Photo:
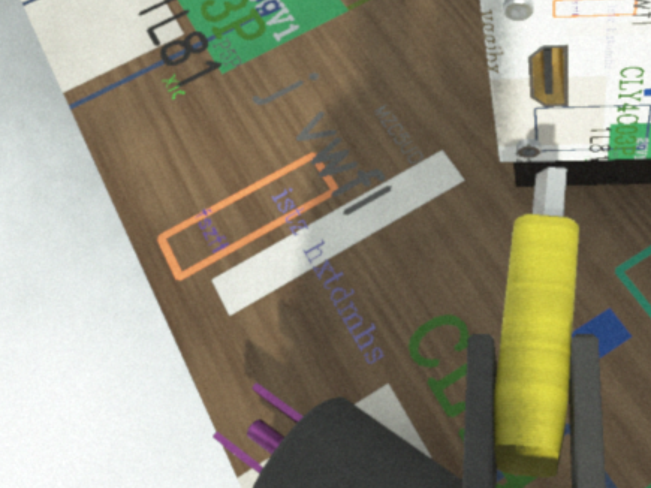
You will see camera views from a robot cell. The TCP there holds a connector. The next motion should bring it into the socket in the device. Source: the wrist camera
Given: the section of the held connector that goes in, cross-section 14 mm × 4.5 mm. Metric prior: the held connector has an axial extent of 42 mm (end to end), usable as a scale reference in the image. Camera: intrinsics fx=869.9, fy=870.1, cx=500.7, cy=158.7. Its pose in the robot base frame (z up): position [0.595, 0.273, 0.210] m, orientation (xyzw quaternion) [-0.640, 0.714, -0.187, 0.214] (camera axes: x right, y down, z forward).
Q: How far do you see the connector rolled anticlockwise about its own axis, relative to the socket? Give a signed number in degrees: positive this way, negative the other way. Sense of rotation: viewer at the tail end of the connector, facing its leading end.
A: -2

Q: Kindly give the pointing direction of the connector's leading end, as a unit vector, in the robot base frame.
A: [0.98, -0.19, -0.02]

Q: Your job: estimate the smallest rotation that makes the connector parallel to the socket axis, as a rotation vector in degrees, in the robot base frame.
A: [0, -1, 5]

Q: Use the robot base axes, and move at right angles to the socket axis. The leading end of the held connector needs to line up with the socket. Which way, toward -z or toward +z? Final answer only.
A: +z

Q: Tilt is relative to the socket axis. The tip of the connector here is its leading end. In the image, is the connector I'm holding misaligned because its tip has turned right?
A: Yes

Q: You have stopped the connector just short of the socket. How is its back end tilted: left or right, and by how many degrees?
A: Left, 5°

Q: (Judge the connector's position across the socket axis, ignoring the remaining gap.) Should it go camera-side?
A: Yes.

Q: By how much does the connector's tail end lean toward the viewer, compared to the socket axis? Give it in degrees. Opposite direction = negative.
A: 1
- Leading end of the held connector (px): [550, 191]
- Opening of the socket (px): [548, 77]
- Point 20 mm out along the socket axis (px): [550, 184]
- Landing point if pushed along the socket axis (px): [549, 110]
